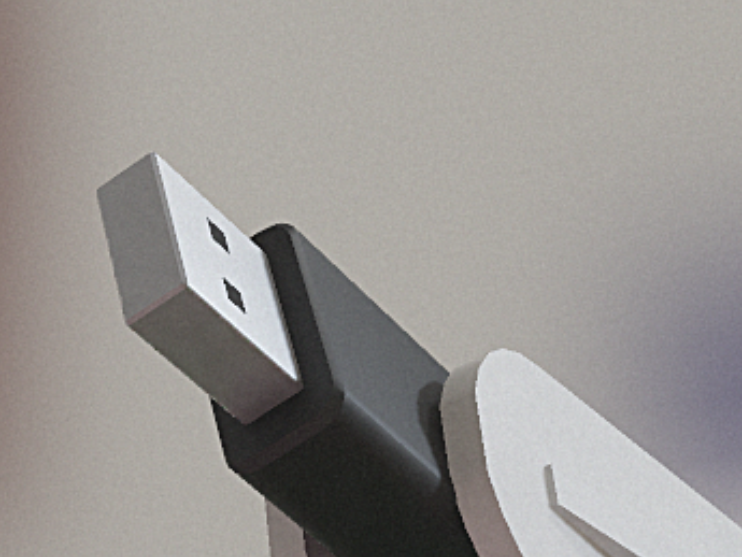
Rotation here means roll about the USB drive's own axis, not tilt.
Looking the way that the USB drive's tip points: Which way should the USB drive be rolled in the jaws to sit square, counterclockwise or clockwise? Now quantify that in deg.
Counterclockwise, 10°
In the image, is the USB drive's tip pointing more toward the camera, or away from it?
Toward
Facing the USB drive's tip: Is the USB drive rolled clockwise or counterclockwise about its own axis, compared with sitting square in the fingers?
Counterclockwise
